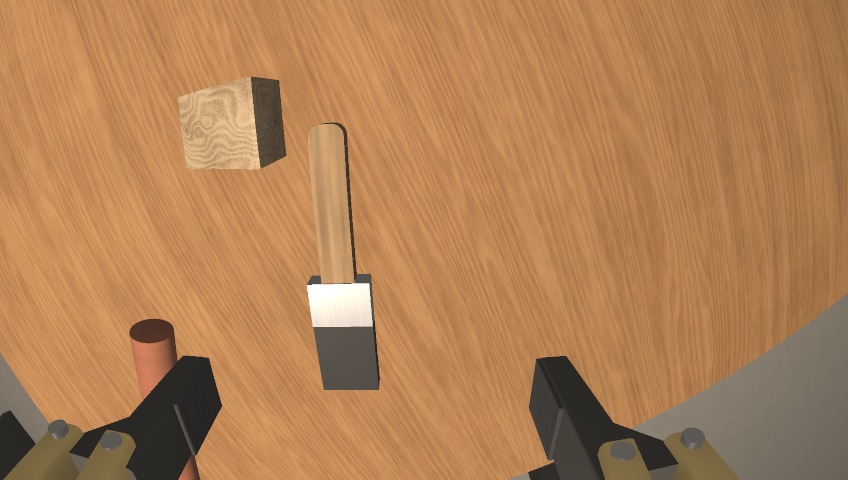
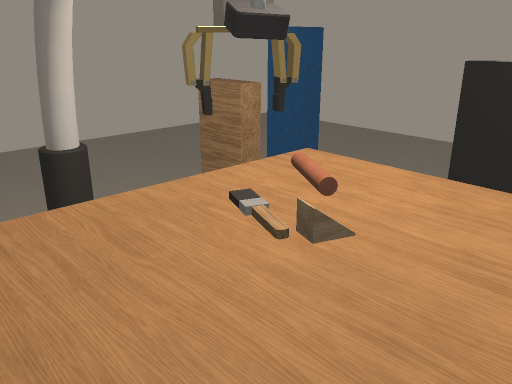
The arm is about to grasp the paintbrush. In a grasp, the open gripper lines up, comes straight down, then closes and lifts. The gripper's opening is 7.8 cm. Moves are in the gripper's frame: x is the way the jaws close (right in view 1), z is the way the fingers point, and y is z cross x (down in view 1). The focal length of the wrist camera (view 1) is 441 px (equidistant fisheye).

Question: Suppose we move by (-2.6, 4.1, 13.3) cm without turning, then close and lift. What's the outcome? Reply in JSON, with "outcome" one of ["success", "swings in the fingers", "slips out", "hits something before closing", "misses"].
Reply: {"outcome": "success"}
